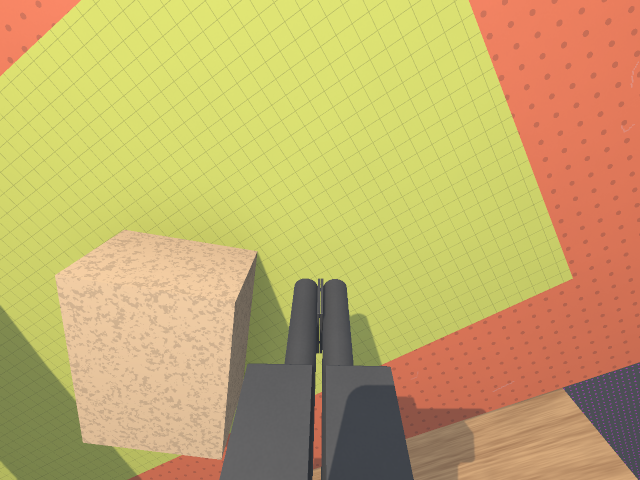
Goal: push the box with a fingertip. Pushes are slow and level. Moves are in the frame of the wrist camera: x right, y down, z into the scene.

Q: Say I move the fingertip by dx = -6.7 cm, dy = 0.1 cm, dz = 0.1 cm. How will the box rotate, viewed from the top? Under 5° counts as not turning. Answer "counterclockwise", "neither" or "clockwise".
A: counterclockwise

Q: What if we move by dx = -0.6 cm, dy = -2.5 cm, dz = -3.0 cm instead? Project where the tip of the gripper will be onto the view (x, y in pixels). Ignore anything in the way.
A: (304, 245)

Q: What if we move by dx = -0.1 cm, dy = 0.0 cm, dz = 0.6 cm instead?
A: (318, 295)
